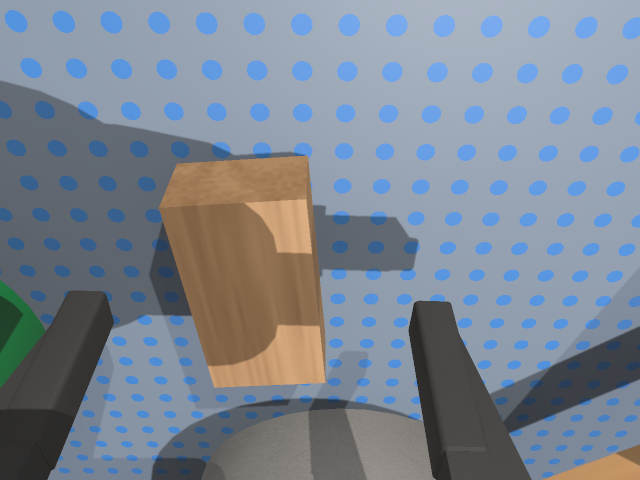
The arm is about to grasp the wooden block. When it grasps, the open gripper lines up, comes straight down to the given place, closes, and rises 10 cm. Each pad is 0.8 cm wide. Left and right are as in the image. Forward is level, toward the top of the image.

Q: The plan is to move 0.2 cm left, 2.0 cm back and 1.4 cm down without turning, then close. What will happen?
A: It's held firmly, and lifts cleanly.

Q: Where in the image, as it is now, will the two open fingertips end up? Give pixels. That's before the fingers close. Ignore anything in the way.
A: (136, 322) and (387, 329)

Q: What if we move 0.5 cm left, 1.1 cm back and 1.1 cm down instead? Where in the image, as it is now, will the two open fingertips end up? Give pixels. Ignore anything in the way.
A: (114, 305) and (380, 313)
